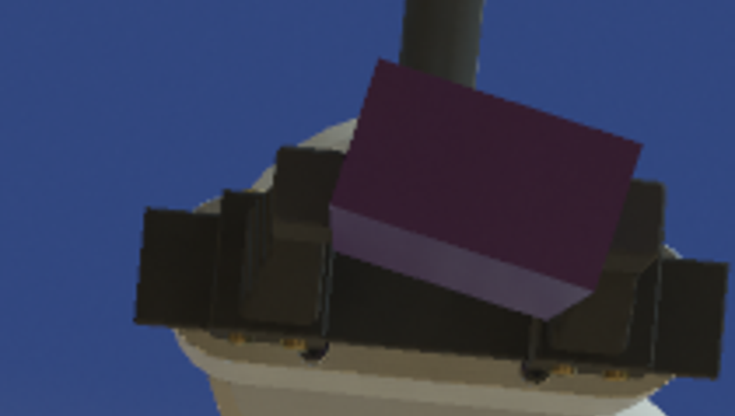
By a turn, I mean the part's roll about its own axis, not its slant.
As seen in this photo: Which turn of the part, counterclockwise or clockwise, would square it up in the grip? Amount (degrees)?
13 deg counterclockwise
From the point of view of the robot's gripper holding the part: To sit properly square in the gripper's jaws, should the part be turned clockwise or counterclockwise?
clockwise
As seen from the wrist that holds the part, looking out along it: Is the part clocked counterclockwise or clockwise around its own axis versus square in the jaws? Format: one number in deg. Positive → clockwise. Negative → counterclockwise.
-13
